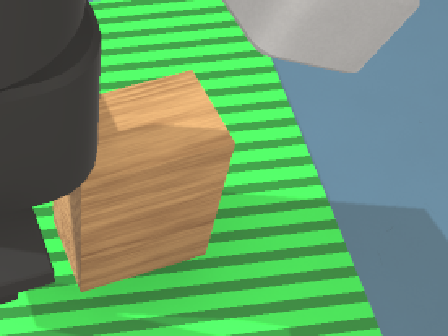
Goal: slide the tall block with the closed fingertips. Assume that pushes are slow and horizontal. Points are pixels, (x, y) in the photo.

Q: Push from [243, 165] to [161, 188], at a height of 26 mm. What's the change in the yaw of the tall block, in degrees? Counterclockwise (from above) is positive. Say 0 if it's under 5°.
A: 0
